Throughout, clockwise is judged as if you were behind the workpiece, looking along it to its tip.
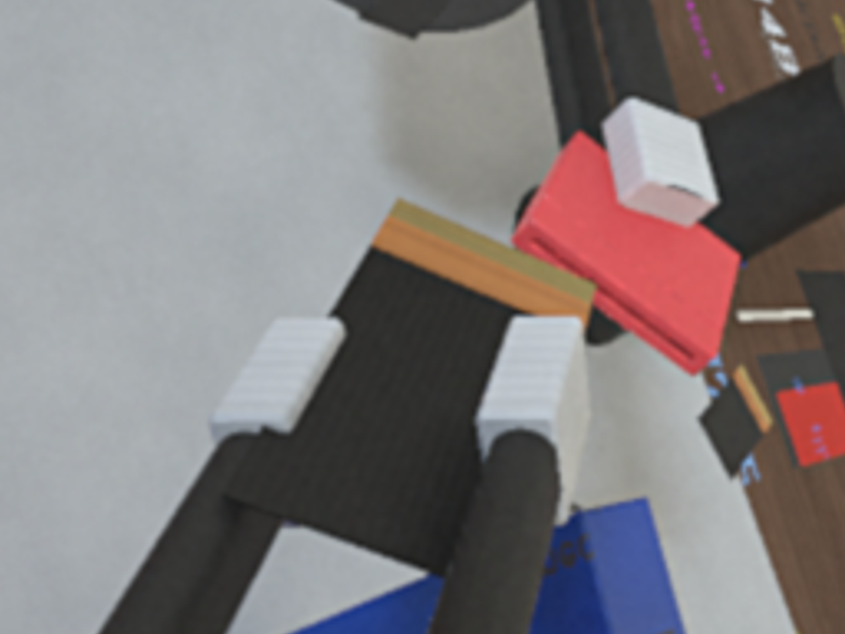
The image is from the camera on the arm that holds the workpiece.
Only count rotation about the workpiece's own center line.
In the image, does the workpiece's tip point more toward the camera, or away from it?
Away

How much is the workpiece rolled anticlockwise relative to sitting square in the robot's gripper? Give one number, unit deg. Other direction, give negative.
-29

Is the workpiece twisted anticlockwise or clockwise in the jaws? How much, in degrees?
Clockwise, 29°
